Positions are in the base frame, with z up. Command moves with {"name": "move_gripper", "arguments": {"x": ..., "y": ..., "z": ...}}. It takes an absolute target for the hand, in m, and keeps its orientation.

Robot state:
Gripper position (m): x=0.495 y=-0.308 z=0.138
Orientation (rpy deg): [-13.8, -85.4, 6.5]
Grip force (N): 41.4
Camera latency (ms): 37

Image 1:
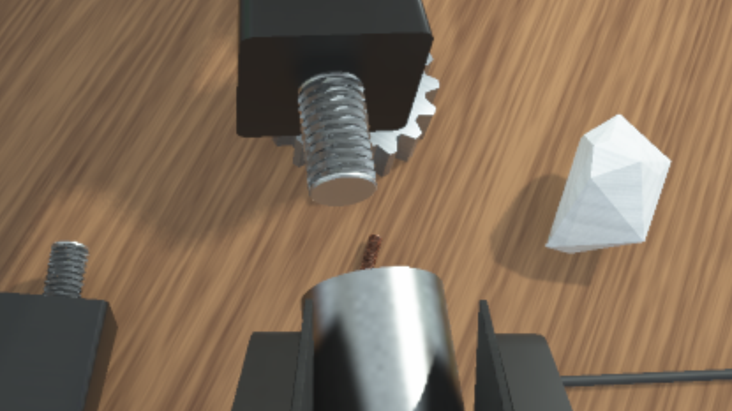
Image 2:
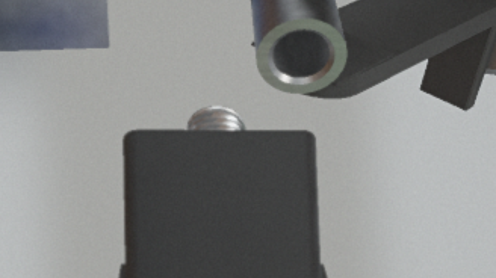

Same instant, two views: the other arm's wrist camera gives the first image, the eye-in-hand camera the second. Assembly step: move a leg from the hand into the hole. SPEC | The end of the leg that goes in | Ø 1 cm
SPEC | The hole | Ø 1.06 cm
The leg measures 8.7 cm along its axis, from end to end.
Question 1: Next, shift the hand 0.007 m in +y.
{"name": "move_gripper", "arguments": {"x": 0.495, "y": -0.301, "z": 0.138}}
